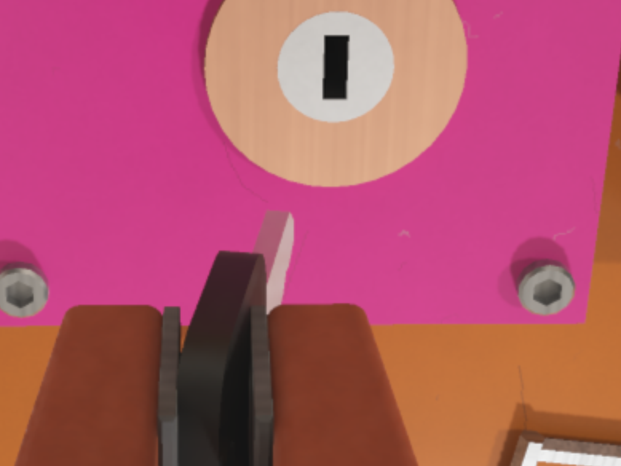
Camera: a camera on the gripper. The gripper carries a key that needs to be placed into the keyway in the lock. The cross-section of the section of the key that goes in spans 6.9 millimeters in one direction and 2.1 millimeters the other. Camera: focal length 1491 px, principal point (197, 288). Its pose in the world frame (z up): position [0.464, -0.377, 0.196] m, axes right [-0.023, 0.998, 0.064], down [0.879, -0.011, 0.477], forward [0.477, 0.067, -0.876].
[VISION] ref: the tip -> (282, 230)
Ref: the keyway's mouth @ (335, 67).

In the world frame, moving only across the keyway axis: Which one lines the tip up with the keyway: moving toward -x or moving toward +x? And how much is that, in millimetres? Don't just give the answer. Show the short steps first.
Move to the right ≈ 7.7 mm, along [-0.20, 0.98, 0.07]
Move away from the viewer ≈ -2.0 mm, along [0.98, 0.20, 0.01]
x: 7.7 × -0.2 + -2.0 × 0.98 = -3.5 mm
=> 3.5 mm -x
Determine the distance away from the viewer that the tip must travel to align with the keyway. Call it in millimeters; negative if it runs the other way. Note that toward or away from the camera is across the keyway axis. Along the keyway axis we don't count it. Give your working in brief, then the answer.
Tip at (282, 230), keyway at (335, 67)
Gap along the axis ≈ 33.9 mm
Pushed straight in, it lands at (269, 95)
Its miss has a component of 17.1 px away from the viewer
Scale that way ≈ 8.45 px/mm
Offset = 17.1 / 8.45 = 2.0 mm
=> -2.0
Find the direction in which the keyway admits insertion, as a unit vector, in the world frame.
[0.00, 0.07, -1.00]
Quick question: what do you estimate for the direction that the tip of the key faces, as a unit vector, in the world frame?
[-0.02, 0.25, -0.97]
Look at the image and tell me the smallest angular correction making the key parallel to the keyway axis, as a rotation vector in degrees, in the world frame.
[-10, -1, 0]
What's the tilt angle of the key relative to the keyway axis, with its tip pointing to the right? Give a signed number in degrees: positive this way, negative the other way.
10
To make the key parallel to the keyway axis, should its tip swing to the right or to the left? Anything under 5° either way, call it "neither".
left
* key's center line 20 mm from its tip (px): (247, 342)
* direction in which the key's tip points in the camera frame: [0.19, -0.48, 0.85]
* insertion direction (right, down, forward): [0.01, -0.48, 0.88]
